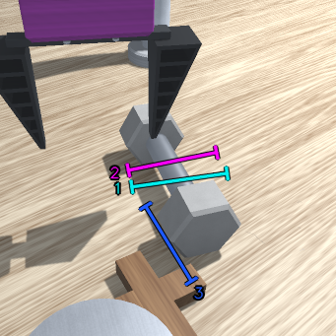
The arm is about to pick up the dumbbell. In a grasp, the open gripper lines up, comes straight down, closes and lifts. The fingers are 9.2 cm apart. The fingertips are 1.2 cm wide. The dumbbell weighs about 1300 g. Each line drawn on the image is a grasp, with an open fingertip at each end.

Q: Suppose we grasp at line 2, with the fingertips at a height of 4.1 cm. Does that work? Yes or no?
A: No
